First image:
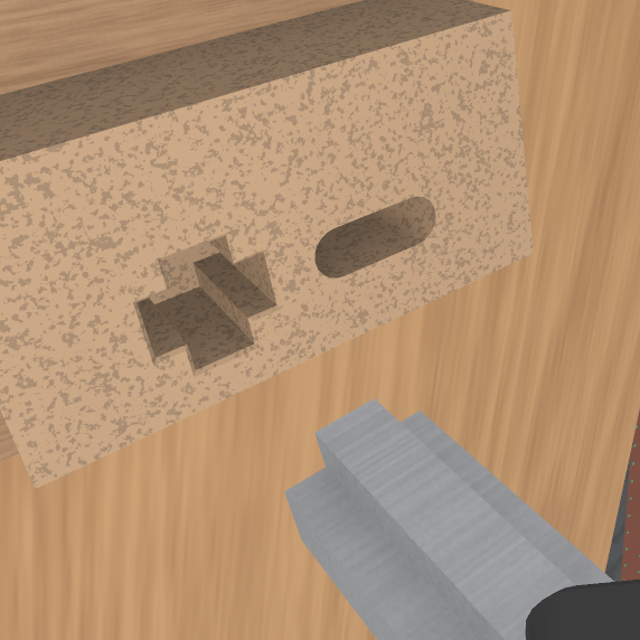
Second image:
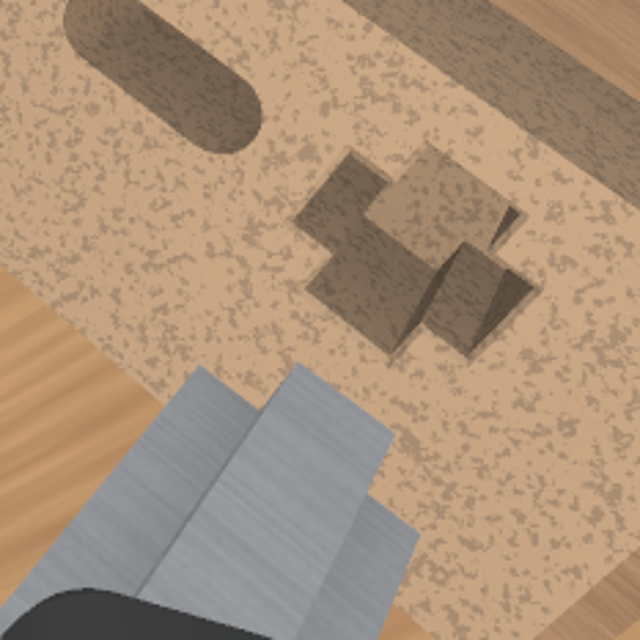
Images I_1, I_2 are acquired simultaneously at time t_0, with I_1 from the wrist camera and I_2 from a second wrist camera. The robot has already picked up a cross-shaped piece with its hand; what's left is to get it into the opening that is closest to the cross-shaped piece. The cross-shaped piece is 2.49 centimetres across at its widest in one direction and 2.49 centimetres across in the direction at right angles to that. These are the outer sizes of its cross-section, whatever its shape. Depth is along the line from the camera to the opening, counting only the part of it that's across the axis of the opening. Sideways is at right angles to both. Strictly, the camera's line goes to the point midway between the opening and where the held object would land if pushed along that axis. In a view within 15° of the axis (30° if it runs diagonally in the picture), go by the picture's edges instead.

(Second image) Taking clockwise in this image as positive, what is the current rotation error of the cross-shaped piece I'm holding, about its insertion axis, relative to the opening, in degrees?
-3°

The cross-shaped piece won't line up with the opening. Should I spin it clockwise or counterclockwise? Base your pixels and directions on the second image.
Spin it 3° clockwise.

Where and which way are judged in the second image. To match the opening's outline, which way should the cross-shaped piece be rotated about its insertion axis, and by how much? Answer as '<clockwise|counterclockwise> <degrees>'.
clockwise 3

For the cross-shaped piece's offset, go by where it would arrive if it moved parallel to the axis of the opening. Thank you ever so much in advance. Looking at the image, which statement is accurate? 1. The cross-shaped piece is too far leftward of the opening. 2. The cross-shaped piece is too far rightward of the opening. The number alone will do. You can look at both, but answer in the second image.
2

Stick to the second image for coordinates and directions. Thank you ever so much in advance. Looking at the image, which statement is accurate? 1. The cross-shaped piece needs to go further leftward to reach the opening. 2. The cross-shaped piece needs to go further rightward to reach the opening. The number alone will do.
1

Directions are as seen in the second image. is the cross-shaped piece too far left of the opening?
no
